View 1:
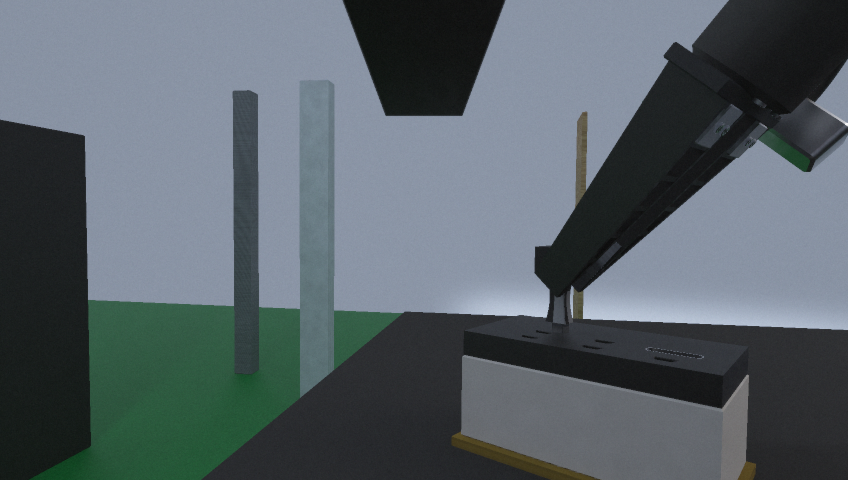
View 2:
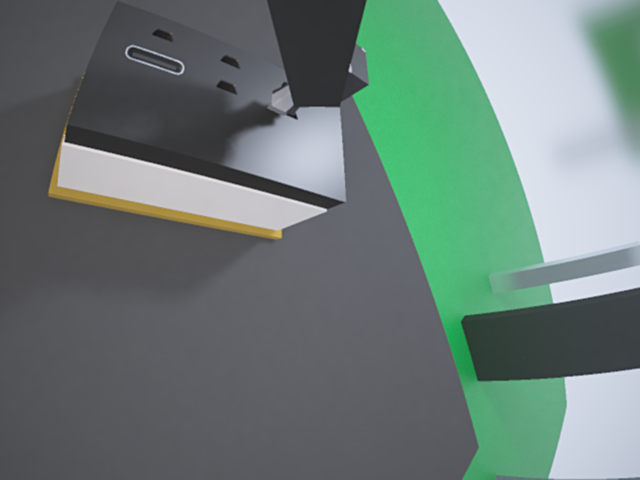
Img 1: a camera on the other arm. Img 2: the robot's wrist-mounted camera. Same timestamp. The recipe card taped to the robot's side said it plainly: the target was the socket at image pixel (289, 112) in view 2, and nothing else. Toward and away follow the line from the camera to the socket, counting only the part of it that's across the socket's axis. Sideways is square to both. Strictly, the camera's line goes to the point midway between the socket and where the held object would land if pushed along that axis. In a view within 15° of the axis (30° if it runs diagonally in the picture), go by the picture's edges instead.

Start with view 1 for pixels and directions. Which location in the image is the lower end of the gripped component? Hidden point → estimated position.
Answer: [559, 331]

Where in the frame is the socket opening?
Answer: [543, 332]

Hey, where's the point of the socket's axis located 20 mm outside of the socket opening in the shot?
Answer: [543, 293]

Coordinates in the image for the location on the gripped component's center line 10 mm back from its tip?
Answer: [559, 312]

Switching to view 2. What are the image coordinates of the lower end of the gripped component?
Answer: [276, 108]

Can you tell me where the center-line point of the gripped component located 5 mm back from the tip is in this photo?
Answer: [283, 102]

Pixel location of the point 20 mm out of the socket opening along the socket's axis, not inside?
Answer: [319, 90]

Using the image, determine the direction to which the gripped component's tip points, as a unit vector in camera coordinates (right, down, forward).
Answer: [-0.66, 0.22, 0.72]

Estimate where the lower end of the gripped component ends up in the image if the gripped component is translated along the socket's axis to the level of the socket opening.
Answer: [274, 109]

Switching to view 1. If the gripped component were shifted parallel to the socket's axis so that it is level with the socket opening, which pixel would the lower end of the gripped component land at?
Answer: [559, 333]

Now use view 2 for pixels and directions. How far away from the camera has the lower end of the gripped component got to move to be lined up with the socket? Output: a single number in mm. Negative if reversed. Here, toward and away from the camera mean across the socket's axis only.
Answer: 6.5

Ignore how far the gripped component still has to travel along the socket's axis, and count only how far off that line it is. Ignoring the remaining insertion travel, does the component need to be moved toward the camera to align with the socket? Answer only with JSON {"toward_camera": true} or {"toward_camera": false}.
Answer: {"toward_camera": false}

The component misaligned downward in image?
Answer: No

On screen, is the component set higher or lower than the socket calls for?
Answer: higher

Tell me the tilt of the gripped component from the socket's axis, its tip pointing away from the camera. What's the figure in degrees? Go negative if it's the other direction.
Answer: 0

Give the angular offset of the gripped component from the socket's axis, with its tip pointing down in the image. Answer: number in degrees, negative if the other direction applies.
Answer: 0
